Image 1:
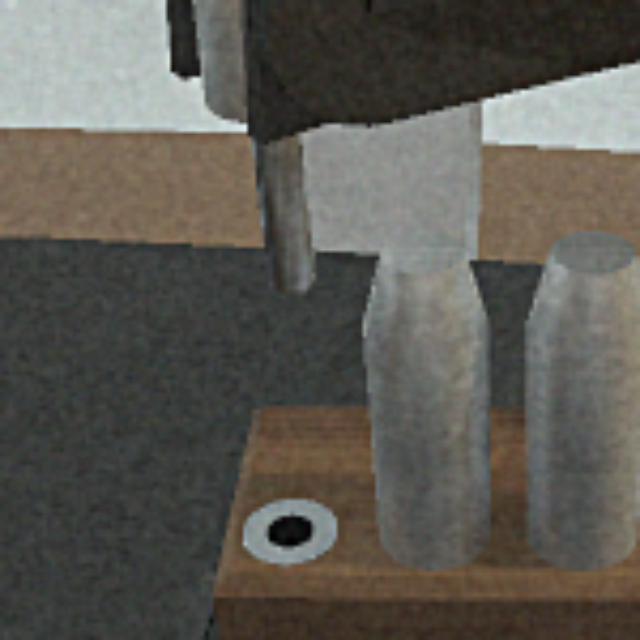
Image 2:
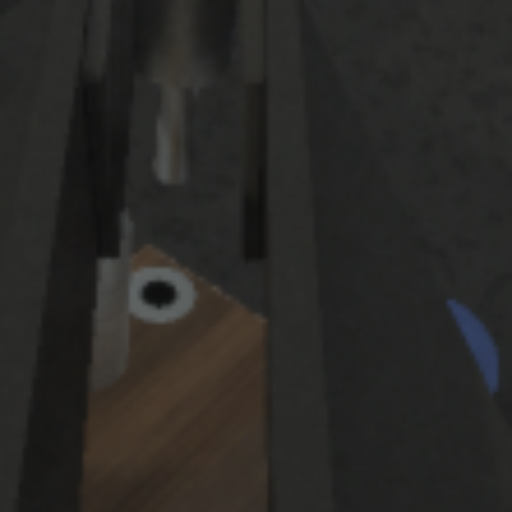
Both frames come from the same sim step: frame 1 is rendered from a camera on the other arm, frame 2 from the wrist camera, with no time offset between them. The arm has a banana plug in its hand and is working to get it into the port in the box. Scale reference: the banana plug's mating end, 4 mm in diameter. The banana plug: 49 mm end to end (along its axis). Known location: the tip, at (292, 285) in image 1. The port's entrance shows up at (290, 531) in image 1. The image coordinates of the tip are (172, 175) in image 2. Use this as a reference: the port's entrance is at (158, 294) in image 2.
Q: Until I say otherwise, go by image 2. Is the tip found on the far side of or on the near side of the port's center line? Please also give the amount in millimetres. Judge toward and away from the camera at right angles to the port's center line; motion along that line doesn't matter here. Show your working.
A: Image 2: tip at (172, 175), port at (158, 294)
Image 1: tip at (292, 285), port at (290, 531)
Let g be the gap along the axis, d the offset away from image 2's camera, and s the offset to the right in image 2
s ≈ 0.9 mm
In image 2 it looks 13.5 mm out along the axis: 0.63 g + 0.77 d = 13.5
In image 1 it looks 20.6 mm out along the axis: 0.74 g - 0.29 d + 0.61 s = 20.6
Solving: g = 25.7 mm, d = -3.5 mm
Final answer: near side, 3.5 mm

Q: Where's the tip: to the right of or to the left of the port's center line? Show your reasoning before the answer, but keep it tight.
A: Tip at (172, 175), port at (158, 294)
Gap along the axis ≈ 25.7 mm
Pushed straight in, it lands at (164, 316)
Its miss has a component of 7.0 px right
Scale that way ≈ 8.16 px/mm
Offset = 7.0 / 8.16 = 0.9 mm
Final answer: right

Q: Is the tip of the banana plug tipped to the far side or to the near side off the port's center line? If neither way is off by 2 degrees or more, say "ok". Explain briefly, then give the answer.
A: If it were straight, the banana plug would be seen about 44° from end-on
It's seen about 44° from end-on
Its tail end leans 44 - 44 = 0°
Final answer: ok

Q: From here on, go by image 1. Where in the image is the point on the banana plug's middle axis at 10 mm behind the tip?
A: (280, 182)

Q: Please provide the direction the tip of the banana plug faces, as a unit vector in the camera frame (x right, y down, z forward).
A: [0.01, 0.80, 0.60]

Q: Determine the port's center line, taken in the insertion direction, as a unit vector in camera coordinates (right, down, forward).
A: [0.00, 0.80, 0.60]

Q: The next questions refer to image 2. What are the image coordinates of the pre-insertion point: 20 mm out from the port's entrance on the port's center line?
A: (164, 186)

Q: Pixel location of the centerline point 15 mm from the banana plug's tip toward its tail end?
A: (179, 76)

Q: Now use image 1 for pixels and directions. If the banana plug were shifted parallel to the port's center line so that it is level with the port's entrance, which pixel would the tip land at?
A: (317, 511)

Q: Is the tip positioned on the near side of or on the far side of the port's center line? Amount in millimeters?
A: far side, 2.4 mm

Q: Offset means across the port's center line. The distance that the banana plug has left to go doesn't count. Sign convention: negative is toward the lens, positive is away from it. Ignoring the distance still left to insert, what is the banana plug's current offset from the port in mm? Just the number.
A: 2.4

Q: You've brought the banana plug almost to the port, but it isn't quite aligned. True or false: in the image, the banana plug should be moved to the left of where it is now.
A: True
